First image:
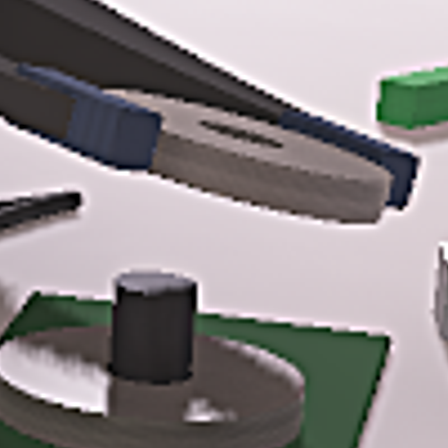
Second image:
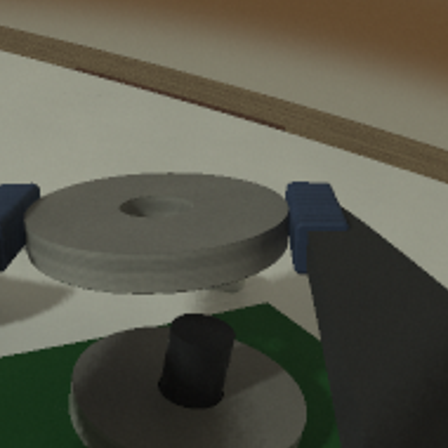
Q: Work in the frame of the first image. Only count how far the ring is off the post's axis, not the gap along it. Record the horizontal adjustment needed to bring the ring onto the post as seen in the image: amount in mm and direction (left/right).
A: 9.8 mm left

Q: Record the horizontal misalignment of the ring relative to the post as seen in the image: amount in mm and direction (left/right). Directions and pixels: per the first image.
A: 9.8 mm right

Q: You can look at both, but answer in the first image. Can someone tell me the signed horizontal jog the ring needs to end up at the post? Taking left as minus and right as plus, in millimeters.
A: -9.8 mm

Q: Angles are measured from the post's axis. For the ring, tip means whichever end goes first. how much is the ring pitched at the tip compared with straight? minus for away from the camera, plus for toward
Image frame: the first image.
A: +6°

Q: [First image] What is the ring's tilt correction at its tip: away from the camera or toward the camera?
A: The tip needs 6° away from the camera.

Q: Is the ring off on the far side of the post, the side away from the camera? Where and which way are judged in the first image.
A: Yes

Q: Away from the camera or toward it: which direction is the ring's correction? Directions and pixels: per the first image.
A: Toward the camera.

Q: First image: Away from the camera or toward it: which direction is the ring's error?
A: Away from the camera.

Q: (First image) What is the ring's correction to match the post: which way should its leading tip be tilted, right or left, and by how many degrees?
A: Right, 10 degrees

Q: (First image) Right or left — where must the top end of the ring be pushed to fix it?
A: It must be pushed to the left.
